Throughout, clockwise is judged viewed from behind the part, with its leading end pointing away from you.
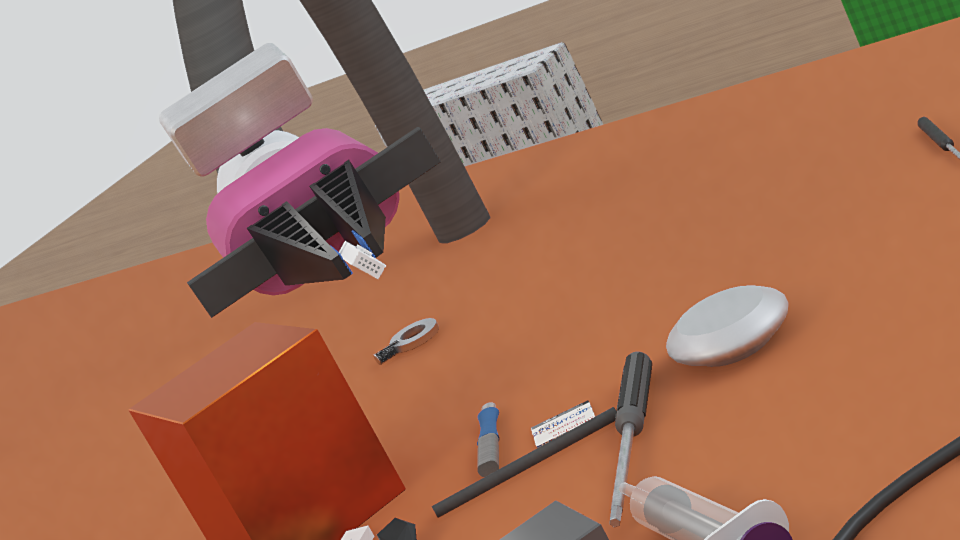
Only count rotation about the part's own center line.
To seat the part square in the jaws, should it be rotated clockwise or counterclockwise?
Counterclockwise
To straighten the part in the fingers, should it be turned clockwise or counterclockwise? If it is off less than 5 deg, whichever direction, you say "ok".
Counterclockwise
